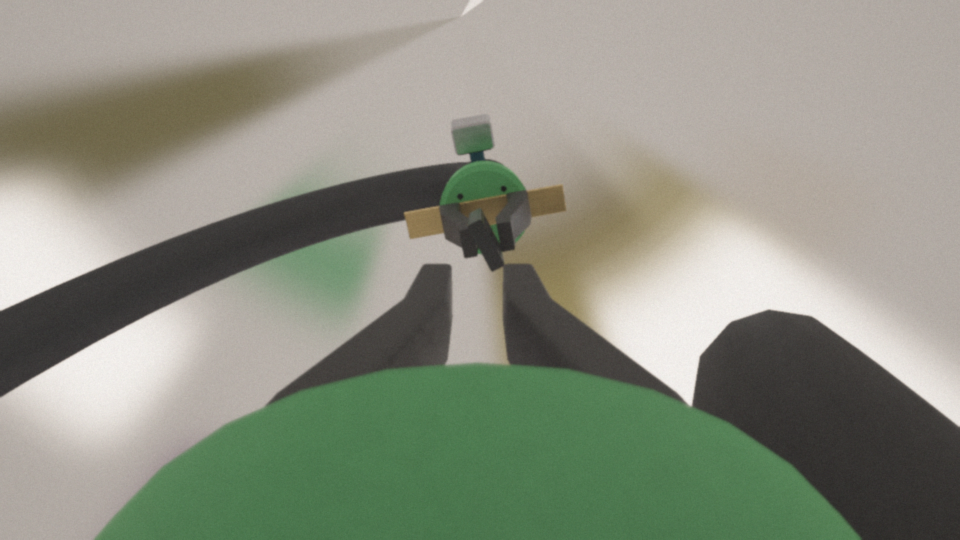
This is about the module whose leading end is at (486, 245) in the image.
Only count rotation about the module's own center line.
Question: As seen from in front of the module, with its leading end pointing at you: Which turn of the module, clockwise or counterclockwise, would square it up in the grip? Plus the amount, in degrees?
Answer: 17° clockwise
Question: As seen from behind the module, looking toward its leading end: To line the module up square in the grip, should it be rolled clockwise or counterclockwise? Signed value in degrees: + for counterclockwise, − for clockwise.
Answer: +17
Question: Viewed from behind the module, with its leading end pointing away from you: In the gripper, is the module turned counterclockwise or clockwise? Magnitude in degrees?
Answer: 17° clockwise
